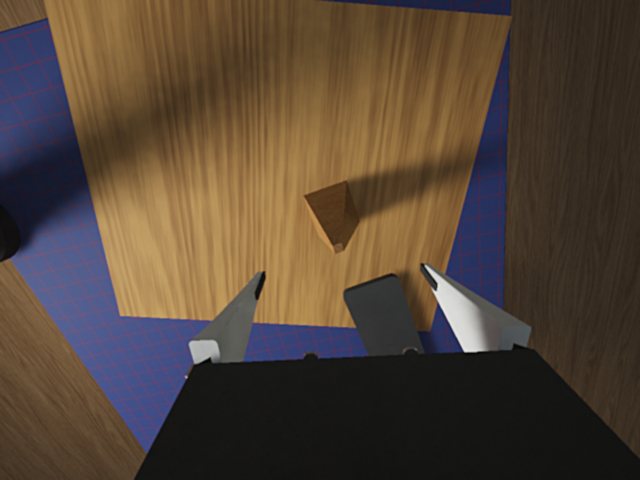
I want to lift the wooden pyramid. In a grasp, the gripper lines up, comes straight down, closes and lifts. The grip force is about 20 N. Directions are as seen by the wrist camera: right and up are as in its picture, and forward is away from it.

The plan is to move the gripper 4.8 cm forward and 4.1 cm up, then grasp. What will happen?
The fingers miss it, and close on air.

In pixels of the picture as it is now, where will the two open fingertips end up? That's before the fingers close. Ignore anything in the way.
(276, 216) and (398, 210)

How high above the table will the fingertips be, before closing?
8.8 cm

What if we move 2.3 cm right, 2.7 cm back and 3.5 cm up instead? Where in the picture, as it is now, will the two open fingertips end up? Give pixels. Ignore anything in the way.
(298, 216) and (480, 206)

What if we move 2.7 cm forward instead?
(272, 269) and (406, 263)

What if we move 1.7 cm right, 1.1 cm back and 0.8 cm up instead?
(290, 263) and (454, 255)

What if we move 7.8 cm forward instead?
(282, 263) and (389, 258)

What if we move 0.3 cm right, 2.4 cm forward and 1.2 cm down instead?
(275, 286) and (411, 279)

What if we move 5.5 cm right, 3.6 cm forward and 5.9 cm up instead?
(346, 191) and (474, 184)

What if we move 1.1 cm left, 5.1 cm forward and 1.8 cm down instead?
(264, 288) and (384, 282)

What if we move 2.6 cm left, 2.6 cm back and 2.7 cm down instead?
(209, 328) and (388, 320)
